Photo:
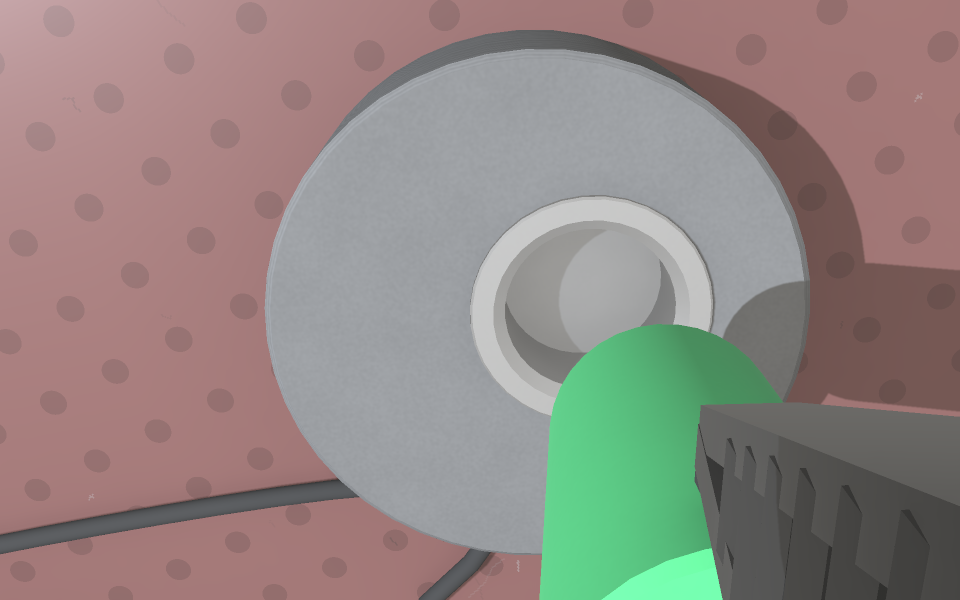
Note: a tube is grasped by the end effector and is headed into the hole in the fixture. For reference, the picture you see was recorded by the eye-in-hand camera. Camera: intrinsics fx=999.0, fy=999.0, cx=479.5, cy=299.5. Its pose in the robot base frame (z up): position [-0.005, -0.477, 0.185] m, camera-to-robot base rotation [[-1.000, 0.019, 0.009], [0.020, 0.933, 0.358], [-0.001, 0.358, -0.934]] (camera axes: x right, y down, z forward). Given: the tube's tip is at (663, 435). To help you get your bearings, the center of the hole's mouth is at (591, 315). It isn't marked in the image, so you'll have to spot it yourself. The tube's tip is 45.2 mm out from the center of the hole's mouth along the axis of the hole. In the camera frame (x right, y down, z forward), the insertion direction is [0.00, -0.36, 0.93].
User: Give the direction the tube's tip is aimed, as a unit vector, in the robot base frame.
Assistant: [-0.08, 0.18, -0.98]

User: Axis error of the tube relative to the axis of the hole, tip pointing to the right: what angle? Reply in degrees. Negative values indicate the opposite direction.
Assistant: 1

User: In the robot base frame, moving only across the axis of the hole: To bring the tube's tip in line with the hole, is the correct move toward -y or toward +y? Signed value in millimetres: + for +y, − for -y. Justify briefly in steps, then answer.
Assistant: Move to the right ≈ -4.7 mm, along [-0.95, -0.30, 0.00]
Move further from the camera ≈ 0.7 mm, along [-0.30, 0.95, 0.00]
y: -4.7 × -0.3 + 0.7 × 0.95 = 2.1 mm
Answer: 2.1

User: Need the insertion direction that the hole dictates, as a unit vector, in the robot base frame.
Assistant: [0.00, 0.00, -1.00]

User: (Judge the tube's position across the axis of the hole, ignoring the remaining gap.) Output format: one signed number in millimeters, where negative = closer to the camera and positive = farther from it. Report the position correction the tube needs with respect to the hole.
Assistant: 0.7

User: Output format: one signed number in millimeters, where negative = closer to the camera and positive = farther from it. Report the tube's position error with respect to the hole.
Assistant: -0.7

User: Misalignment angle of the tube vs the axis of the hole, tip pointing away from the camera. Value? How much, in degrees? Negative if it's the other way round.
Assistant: 11

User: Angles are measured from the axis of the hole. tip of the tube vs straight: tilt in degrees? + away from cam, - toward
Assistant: +11°

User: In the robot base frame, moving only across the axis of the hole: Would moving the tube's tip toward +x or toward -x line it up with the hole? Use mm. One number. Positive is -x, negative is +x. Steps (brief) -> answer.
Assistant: Move to the right ≈ -4.7 mm, along [-0.95, -0.30, 0.00]
Move further from the camera ≈ 0.7 mm, along [-0.30, 0.95, 0.00]
x: -4.7 × -0.95 + 0.7 × -0.3 = 4.3 mm
Answer: -4.3

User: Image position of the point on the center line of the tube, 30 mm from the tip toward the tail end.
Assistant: (693, 536)

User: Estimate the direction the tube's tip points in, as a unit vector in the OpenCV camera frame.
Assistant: [0.09, -0.19, 0.98]

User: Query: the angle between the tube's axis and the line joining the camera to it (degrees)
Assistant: 19°

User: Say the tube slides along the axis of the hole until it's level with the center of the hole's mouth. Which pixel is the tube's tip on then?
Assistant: (617, 303)

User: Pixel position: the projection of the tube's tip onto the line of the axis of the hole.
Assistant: (628, 450)

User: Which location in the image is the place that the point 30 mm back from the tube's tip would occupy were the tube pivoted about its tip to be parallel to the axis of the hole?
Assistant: (717, 587)
